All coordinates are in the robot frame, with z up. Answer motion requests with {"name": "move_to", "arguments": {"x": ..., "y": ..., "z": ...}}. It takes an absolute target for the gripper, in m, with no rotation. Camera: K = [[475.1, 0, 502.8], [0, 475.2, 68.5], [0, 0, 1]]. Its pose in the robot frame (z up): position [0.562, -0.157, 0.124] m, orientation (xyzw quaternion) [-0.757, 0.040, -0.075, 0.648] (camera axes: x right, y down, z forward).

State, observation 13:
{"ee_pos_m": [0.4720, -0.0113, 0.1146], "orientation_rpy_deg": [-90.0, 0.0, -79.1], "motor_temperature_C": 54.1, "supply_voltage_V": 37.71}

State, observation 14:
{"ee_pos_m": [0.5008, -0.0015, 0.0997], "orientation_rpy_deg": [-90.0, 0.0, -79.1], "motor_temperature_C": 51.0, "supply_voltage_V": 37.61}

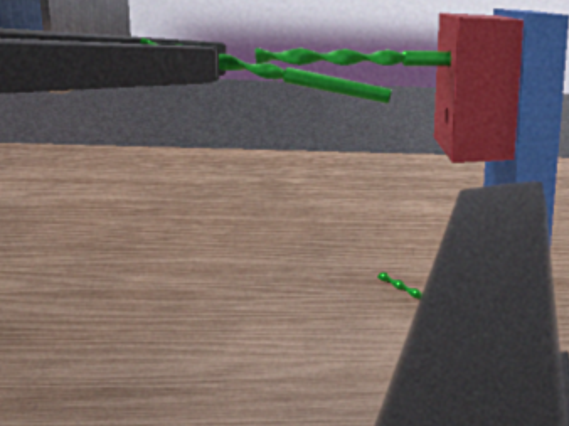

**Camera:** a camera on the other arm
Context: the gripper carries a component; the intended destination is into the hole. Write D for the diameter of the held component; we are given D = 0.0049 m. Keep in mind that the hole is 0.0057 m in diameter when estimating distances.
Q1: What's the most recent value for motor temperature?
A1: 51.0 C
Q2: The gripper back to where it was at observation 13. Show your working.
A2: Now at [0.5008, -0.0015, 0.0997]
Move by [-0.0288, -0.0098, 0.0149]
x: 0.5008 - 0.0288 = 0.4720
y: -0.0015 - 0.0098 = -0.0113
z: 0.0997 + 0.0149 = 0.1146
=> {"name": "move_to", "arguments": {"x": 0.4720, "y": -0.0113, "z": 0.1146}}
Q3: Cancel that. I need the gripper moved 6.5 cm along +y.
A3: {"name": "move_to", "arguments": {"x": 0.5008, "y": 0.0635, "z": 0.0997}}
